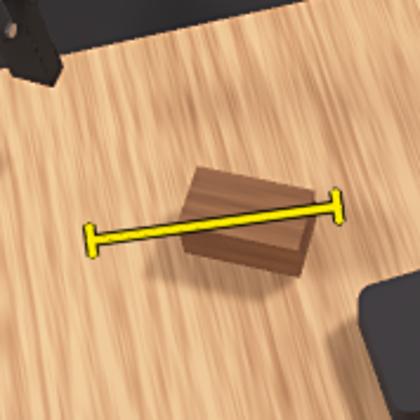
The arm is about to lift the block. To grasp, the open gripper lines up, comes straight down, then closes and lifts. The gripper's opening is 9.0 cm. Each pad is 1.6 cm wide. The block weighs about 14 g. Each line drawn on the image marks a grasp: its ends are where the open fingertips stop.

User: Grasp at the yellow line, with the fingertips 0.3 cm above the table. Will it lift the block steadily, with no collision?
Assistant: Yes
